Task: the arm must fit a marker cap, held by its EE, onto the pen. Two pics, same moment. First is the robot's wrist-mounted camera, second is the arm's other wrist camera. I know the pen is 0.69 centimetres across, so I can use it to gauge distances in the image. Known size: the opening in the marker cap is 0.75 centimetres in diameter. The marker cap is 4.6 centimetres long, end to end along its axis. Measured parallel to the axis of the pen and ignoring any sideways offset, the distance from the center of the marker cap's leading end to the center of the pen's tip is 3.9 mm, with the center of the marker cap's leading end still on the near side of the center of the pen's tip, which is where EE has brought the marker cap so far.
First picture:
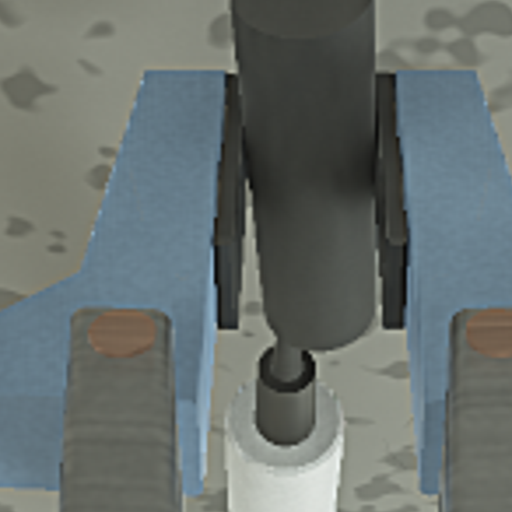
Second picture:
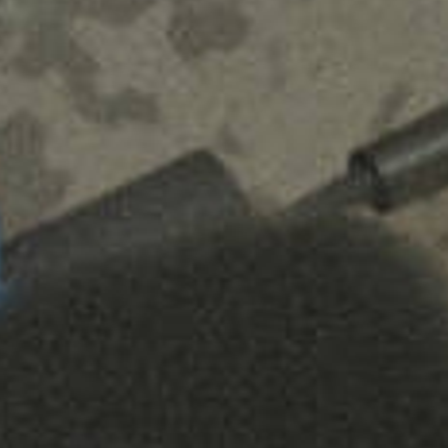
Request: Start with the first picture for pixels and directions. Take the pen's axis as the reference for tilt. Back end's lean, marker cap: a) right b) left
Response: b

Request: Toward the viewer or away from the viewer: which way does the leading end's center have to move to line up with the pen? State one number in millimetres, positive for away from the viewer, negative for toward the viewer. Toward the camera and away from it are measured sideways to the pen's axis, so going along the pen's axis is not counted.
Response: -0.7

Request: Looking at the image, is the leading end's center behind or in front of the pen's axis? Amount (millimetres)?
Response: Behind, 0.7 mm

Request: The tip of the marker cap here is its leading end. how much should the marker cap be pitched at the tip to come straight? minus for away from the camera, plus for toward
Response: -3°

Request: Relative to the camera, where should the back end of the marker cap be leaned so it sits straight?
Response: Toward the camera

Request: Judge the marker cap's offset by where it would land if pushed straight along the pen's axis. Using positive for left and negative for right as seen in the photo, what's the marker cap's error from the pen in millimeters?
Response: -3.0 mm

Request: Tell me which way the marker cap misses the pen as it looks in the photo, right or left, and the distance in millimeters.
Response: Right, 3.0 millimeters
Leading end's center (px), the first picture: x=319, y=305
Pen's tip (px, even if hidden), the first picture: x=288, y=328
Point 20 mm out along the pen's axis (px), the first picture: x=292, y=224
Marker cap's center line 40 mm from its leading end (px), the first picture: x=304, y=36
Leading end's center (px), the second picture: x=232, y=207
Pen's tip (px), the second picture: x=281, y=222
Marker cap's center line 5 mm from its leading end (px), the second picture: x=180, y=232
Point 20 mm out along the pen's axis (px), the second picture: x=74, y=319
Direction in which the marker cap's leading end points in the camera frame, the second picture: [0.90, -0.39, 0.19]
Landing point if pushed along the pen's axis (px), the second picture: x=270, y=189
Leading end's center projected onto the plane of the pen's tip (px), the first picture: x=318, y=324
